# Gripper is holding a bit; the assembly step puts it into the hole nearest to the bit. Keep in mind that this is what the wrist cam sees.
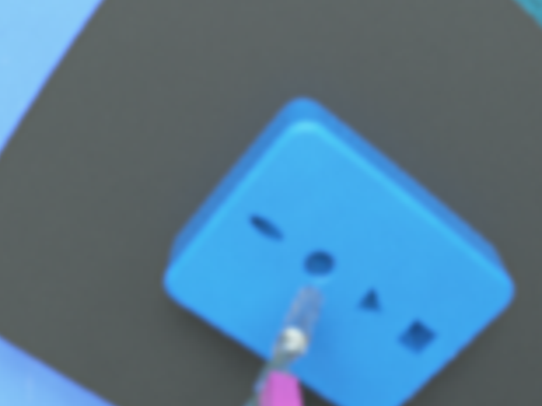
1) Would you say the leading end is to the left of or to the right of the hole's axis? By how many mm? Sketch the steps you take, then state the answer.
Leading end at (310, 297), hole at (319, 266)
Gap along the axis ≈ 14.3 mm
Pushed straight in, it lands at (307, 272)
Its miss has a component of 12.3 px left
Scale that way ≈ 3.63 px/mm
Offset = 12.3 / 3.63 = 3.4 mm
=> 3.4 mm left

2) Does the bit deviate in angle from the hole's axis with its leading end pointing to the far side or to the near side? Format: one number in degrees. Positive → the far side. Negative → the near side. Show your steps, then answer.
Leading end at (310, 297)
30 mm back along its center line: (293, 338)
If it were straight, that would be at (316, 362)
The difference has a component of 23.8 px to the near side
At about 3.66 px/mm, that's 23.8 / 3.66 = 6.5 mm
Its rear end leans asin(6.5 / 30) = 13° that way, so its leading end points to the far side
=> 13

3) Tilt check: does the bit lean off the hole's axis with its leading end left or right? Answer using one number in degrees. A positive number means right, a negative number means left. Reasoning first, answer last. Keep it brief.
Leading end at (310, 297)
30 mm back along its center line: (293, 338)
If it were straight, that would be at (316, 362)
The difference has a component of 19.4 px left
At about 4.37 px/mm, that's 19.4 / 4.37 = 4.4 mm
Its rear end leans asin(4.4 / 30) = 8° that way, so its leading end points right
=> 8

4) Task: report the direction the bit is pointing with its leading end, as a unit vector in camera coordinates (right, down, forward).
[0.14, -0.40, 0.91]
